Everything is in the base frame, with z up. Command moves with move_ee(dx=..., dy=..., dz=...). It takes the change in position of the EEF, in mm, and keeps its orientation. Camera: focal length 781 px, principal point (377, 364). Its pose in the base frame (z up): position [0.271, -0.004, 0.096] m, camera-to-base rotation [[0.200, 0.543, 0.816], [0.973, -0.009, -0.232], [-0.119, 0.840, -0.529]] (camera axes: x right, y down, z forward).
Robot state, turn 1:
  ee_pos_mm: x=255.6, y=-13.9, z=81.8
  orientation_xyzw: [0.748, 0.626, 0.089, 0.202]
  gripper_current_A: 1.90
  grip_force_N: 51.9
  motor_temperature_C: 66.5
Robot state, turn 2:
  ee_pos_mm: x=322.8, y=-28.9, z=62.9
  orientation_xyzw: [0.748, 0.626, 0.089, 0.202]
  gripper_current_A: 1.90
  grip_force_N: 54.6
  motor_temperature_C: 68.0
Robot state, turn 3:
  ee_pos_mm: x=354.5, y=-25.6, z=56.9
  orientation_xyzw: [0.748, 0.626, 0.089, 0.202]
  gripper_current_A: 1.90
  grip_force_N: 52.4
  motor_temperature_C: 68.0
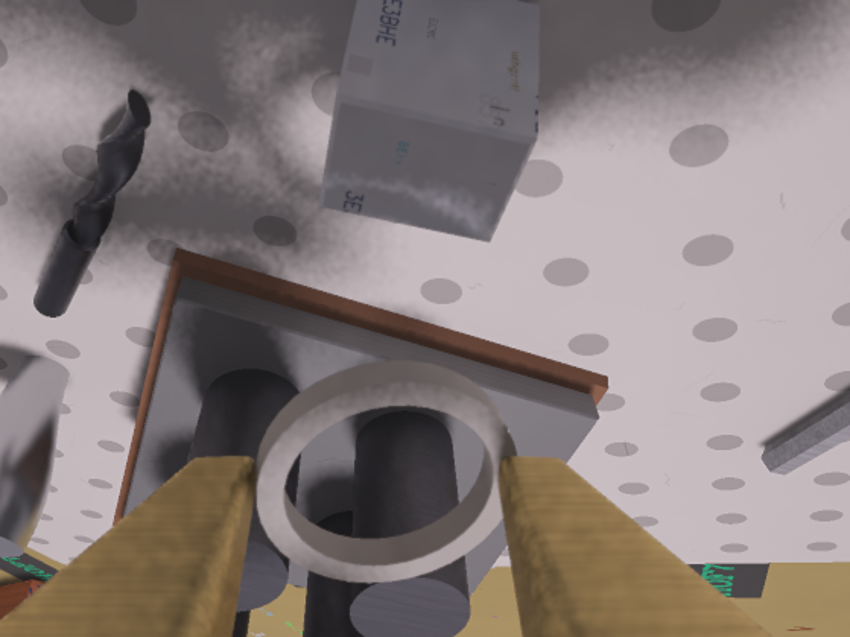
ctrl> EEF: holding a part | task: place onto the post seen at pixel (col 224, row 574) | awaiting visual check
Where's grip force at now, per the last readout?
52.4 N

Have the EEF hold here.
move_ee(dx=0.0, dy=0.0, dz=0.0)

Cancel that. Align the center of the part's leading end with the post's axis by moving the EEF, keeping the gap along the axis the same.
move_ee(dx=31.2, dy=-31.8, dz=16.1)
